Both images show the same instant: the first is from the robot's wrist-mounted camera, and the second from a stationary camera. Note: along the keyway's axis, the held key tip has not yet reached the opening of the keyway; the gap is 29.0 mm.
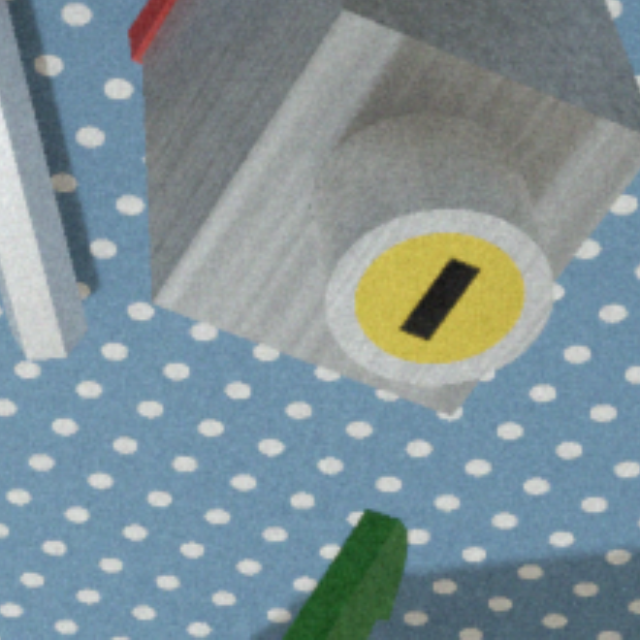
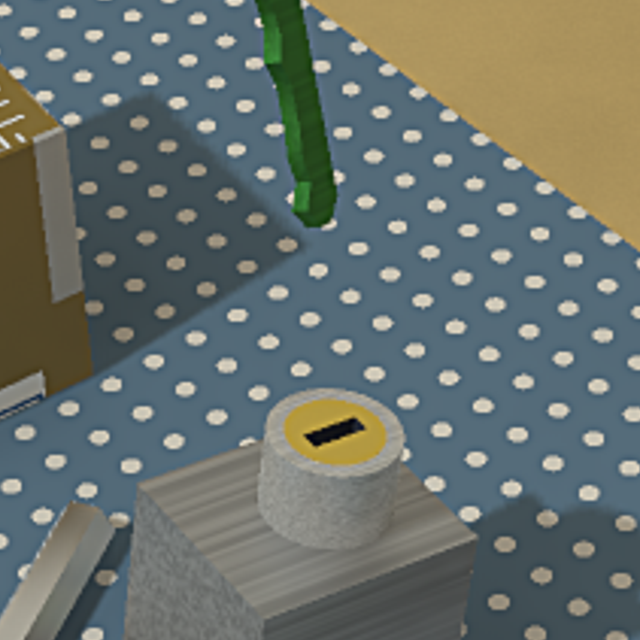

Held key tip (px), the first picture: (391, 542)
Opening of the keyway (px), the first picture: (439, 299)
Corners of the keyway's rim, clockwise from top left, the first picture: (450, 256), (482, 268), (428, 341), (397, 329)
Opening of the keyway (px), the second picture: (335, 432)
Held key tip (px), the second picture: (319, 225)
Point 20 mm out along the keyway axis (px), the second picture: (351, 314)
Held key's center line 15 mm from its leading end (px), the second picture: (297, 114)
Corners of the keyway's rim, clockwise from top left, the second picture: (302, 435), (355, 416), (367, 429), (315, 447)
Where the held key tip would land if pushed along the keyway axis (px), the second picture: (297, 397)
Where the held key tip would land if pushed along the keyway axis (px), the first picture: (346, 266)
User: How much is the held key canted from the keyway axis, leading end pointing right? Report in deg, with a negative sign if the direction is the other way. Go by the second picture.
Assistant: +18
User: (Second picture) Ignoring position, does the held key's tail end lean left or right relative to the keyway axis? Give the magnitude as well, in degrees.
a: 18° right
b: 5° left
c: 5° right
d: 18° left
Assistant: d
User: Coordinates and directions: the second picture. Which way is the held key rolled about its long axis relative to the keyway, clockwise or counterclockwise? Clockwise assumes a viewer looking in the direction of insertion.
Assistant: Counterclockwise
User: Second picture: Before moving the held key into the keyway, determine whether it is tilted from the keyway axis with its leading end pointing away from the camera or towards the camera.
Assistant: Towards
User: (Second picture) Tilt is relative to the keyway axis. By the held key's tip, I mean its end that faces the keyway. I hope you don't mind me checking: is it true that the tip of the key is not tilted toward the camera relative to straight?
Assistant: No
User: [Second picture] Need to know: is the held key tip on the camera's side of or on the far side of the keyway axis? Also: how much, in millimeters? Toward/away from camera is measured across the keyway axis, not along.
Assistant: 6 mm to the far side
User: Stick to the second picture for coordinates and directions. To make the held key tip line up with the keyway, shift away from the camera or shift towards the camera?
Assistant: Towards
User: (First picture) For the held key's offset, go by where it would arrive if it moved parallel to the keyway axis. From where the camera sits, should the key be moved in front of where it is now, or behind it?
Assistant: behind
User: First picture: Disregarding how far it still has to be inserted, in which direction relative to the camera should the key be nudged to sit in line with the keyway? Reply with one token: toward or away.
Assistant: away
